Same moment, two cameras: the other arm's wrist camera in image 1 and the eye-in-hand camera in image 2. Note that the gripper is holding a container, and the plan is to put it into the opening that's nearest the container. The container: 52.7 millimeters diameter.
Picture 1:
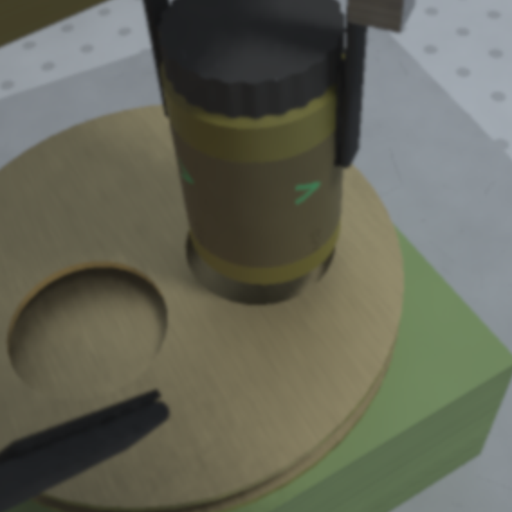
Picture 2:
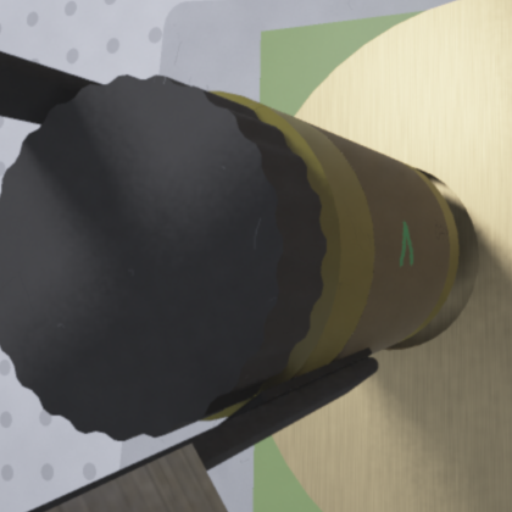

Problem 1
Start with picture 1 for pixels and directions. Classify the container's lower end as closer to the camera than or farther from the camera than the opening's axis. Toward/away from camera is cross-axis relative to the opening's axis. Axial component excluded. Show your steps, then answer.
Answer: Picture 1: leading end at (265, 225), opening at (259, 242)
Picture 2: leading end at (369, 250), opening at (388, 255)
Let g be the gap along the axis, d the offset away from picture 1's camera, and s the offset to the right in picture 1
s ≈ 2.4 mm
In picture 1 it looks 5.6 mm out along the axis: 0.61 g + 0.79 d - 0.01 s = 5.6
In picture 2 it looks -1.8 mm across the axis (down is positive): 0.88 d - 0.48 s = -1.8
Solving: g = 10.2 mm, d = -0.7 mm
Answer: closer
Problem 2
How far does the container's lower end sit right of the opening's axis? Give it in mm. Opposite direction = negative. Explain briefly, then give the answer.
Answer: Leading end at (265, 225), opening at (259, 242)
Gap along the axis ≈ 10.1 mm
Pushed straight in, it lands at (266, 243)
Its miss has a component of 6.5 px right
Scale that way ≈ 2.77 px/mm
Offset = 6.5 / 2.77 = 2.3 mm
Answer: 2.3
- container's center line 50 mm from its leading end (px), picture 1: (258, 122)
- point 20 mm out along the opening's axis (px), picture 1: (257, 206)
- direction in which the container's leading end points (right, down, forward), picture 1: [0.05, 0.65, 0.76]
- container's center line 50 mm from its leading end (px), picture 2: (270, 251)
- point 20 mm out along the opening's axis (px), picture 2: (360, 256)
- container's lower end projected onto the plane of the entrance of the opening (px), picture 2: (382, 250)
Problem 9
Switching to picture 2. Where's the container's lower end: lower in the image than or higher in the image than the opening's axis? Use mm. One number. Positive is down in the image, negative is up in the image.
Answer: -1.7
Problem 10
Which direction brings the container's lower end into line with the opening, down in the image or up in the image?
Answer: down
